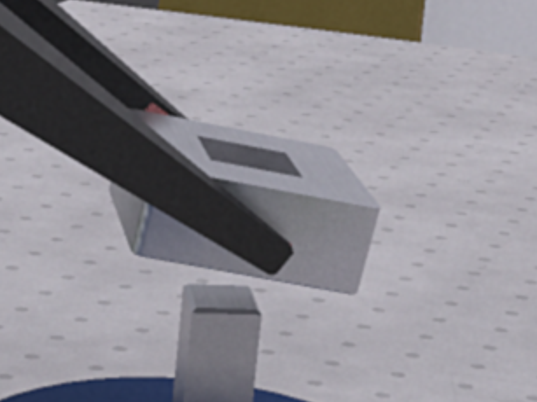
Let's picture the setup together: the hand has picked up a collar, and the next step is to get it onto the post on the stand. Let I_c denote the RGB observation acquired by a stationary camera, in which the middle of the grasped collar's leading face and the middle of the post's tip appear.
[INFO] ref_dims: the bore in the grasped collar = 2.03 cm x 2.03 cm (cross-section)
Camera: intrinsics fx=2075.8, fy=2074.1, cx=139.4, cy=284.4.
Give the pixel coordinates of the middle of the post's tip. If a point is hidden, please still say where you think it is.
x=222, y=296
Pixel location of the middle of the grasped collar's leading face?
x=228, y=240
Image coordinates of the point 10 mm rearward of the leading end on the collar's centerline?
x=239, y=196
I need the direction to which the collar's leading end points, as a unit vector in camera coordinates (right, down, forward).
[-0.22, 0.93, 0.29]
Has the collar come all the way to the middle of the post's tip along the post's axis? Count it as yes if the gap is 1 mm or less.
no
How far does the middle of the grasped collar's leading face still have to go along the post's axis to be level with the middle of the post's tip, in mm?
13.9 mm
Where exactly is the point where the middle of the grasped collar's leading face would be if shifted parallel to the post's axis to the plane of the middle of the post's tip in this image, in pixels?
x=222, y=299
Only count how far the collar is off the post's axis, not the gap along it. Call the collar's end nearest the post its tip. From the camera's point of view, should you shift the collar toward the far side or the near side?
The far side
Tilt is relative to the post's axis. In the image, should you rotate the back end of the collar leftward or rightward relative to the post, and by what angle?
Leftward, 8°
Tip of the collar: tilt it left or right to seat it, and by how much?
Right by 8°
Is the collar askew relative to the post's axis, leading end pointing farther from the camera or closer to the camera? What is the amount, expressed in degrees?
5° closer
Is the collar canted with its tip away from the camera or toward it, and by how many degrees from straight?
Tip toward the camera, 5°
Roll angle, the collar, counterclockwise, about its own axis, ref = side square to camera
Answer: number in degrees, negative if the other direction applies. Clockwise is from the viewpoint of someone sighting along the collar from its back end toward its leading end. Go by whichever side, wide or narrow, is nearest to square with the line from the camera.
13
